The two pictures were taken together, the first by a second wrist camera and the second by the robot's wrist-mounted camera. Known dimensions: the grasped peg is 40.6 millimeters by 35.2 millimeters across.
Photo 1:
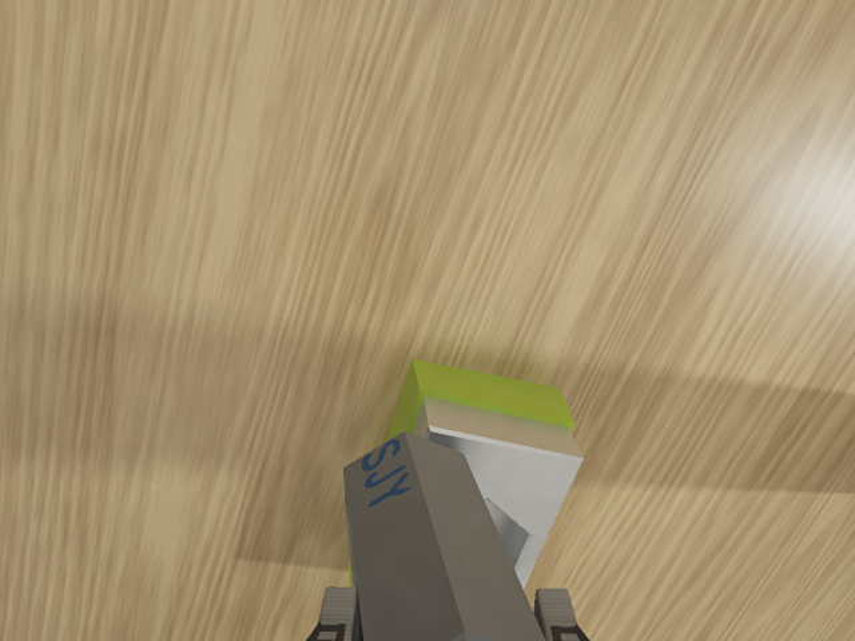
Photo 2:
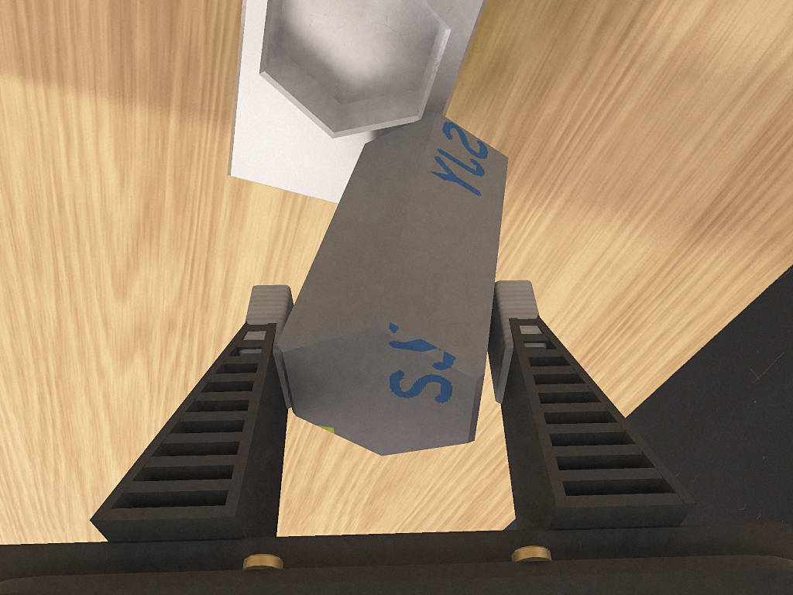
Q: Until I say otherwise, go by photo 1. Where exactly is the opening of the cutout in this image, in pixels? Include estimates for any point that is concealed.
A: [465, 552]
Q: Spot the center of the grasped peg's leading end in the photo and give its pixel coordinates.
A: [404, 486]
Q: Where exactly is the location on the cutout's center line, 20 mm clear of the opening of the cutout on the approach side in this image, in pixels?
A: [474, 603]
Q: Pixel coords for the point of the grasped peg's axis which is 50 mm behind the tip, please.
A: [441, 630]
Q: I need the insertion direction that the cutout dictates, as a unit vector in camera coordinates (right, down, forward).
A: [-0.08, -0.39, 0.92]
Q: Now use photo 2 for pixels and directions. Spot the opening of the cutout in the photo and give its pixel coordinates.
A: [351, 52]
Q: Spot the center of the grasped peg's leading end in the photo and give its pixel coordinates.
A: [434, 183]
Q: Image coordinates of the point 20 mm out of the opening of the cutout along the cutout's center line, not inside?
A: [340, 94]
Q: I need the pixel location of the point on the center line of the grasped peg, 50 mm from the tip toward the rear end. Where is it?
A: [398, 324]
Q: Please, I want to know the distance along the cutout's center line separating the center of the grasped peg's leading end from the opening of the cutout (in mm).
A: 4.5 mm
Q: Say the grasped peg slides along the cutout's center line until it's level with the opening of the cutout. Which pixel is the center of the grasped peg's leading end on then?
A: [435, 173]
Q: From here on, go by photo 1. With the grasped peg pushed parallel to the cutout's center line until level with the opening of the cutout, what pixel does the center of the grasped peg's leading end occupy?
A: [403, 476]
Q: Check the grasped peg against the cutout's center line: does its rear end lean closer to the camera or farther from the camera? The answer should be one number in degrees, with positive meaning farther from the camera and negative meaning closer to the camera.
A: 1
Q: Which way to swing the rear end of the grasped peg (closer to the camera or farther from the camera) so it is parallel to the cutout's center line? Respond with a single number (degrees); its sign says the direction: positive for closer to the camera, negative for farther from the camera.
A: 1
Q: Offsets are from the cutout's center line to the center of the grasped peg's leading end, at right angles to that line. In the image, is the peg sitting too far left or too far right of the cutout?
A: Left
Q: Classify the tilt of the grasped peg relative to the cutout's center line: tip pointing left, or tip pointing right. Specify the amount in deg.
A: left, 7°
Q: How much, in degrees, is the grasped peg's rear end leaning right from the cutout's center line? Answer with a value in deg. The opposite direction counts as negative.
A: 7
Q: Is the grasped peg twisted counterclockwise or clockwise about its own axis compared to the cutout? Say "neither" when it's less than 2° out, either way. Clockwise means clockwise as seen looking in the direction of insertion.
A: counterclockwise
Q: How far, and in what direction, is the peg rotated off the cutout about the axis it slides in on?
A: 16 degrees counterclockwise
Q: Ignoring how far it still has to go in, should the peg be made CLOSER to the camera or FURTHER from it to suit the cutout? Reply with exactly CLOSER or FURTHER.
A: FURTHER
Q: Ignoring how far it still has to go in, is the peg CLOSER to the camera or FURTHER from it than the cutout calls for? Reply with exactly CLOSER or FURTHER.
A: CLOSER
